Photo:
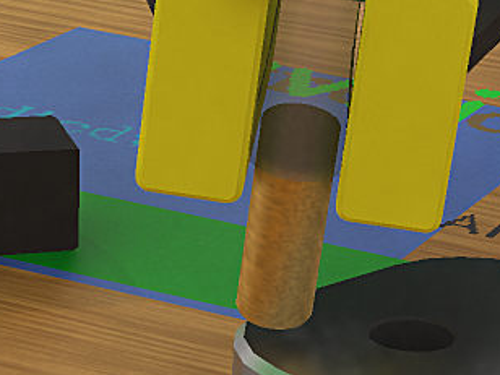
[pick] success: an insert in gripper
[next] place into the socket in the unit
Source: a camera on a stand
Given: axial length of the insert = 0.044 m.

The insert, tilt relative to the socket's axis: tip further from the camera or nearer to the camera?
further
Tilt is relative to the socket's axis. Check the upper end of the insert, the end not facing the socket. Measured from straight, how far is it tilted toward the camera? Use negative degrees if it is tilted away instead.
11°
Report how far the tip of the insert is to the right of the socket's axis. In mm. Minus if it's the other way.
-11.7
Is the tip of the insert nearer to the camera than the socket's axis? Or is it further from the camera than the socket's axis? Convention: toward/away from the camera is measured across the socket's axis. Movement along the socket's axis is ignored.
nearer
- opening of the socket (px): (412, 333)
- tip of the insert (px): (273, 308)
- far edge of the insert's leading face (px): (276, 288)
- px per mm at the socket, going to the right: 11.8
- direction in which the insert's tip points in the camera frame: [-0.18, 0.84, 0.51]
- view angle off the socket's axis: 67°
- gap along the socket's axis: 2.3 mm
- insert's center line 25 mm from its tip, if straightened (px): (286, 19)
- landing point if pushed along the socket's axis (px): (272, 333)
